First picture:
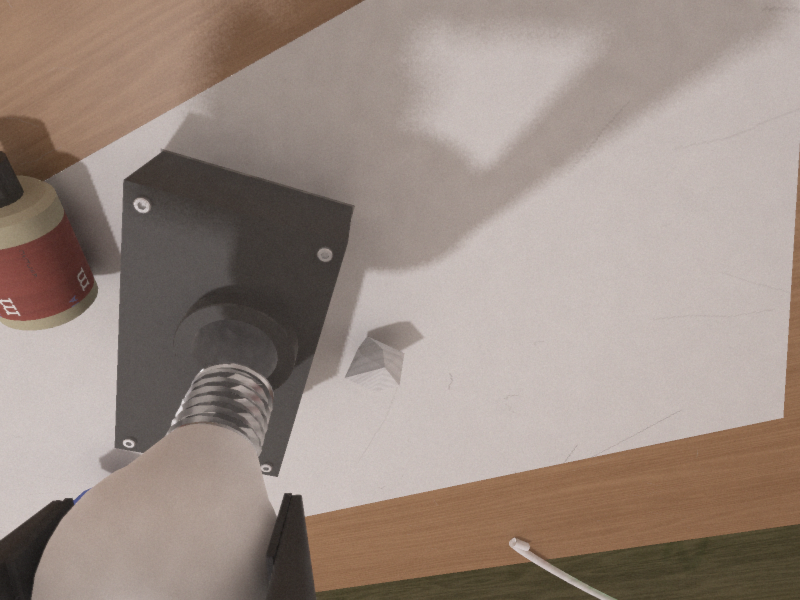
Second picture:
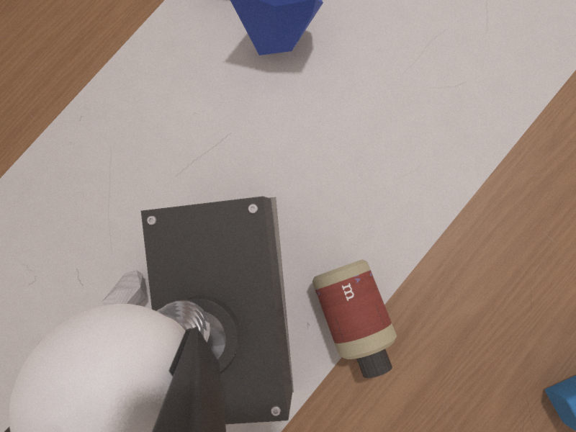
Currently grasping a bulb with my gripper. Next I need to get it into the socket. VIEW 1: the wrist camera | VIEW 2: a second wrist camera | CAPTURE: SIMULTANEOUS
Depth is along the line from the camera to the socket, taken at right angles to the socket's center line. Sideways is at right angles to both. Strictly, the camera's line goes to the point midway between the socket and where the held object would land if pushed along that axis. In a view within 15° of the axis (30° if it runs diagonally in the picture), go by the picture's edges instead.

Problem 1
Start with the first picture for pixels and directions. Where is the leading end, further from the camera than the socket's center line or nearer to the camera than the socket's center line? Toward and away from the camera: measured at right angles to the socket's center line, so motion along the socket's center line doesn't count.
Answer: Further

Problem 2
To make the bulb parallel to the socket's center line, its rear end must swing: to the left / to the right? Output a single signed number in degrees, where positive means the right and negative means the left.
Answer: 0

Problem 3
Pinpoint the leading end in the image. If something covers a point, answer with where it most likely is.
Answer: [234, 391]

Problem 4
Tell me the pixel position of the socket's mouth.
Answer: [234, 354]

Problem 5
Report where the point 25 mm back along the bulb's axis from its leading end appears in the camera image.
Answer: [210, 455]

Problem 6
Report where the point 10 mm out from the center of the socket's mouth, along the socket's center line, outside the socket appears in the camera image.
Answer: [226, 375]

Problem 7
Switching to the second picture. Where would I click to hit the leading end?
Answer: [184, 327]

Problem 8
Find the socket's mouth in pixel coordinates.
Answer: [198, 338]

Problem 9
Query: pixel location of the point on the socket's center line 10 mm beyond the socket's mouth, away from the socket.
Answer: [190, 346]

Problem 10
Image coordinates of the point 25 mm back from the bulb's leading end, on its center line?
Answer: [159, 348]

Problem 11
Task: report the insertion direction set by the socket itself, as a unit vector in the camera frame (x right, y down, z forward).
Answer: [0.09, -0.01, 1.00]

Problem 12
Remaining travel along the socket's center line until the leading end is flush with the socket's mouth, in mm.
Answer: 7.8 mm

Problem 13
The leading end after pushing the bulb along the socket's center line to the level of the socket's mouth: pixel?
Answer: [190, 321]

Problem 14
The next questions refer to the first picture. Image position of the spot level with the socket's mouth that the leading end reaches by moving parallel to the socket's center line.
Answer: [240, 375]
